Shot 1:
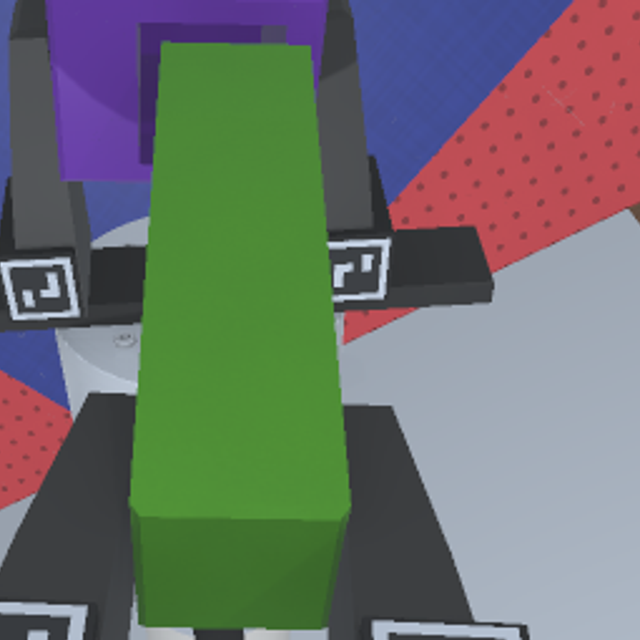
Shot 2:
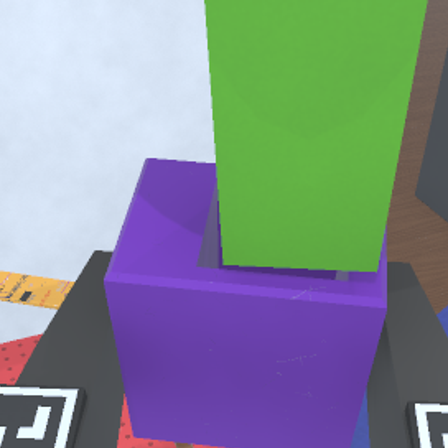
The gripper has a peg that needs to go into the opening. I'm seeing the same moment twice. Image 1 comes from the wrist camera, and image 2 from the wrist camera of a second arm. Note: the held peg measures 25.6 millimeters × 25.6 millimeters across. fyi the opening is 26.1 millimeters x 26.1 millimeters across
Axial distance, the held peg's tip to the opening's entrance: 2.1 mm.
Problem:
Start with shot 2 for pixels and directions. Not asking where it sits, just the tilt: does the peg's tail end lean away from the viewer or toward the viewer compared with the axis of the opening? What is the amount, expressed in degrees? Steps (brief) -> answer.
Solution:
If it were straight, the peg would be seen about 51° from end-on
It's seen about 48° from end-on
Its tail end leans 51 - 48 = 3° toward the viewer, so its leading end points away from the viewer
Answer: 3° toward

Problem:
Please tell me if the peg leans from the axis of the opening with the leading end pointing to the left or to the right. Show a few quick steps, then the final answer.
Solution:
Leading end at x=302, y=221
30 mm back along its center line: x=311, y=60
If it were straight, that would be at x=321, y=55
The difference has a component of 9.1 px to the left
At about 6.99 px/mm, that's 9.1 / 6.99 = 1.3 mm
Its tail end leans asin(1.3 / 30) = 2° that way, so its leading end points to the right
Answer: Right

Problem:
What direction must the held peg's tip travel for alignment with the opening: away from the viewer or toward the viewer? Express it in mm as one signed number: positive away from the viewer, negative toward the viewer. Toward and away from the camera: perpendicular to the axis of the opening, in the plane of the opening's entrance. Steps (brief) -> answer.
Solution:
Shot 2: leading end at x=302, y=221, opening at x=278, y=224
Shot 1: leading end at x=233, y=110, opening at x=209, y=98
Let g be the gap along the axis, d the offset away from shot 2's camera, and s the offset to the right in shot 2
s ≈ 4.3 mm
In shot 2 it looks 0.8 mm out along the axis: 0.78 g + 0.63 d - 0.01 s = 0.8
In shot 1 it looks 2.3 mm out along the axis: 0.46 g - 0.89 d + 0.08 s = 2.3
Solving: g = 2.0 mm, d = -1.2 mm
Answer: 1.2

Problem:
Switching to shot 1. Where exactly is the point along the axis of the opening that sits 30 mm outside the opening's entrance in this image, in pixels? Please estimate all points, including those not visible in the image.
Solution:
x=215, y=190

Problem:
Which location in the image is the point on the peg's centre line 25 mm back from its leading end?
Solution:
x=233, y=193

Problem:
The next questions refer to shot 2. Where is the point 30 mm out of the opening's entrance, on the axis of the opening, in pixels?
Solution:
x=290, y=63

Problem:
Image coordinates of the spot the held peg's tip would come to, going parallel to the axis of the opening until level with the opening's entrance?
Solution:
x=301, y=230

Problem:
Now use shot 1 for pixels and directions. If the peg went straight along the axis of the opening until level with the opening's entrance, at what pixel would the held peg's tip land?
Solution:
x=232, y=104

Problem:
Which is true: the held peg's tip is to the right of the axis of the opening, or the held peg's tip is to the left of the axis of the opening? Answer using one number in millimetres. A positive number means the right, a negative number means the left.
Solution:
4.2

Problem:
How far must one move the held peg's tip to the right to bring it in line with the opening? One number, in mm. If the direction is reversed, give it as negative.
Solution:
-4.2
